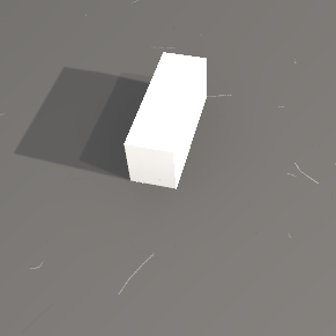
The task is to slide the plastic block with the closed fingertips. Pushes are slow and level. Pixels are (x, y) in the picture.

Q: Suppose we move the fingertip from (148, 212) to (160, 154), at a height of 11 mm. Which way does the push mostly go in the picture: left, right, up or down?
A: up

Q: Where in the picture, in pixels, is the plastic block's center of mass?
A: (169, 117)

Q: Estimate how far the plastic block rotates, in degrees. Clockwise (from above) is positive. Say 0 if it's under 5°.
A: 0
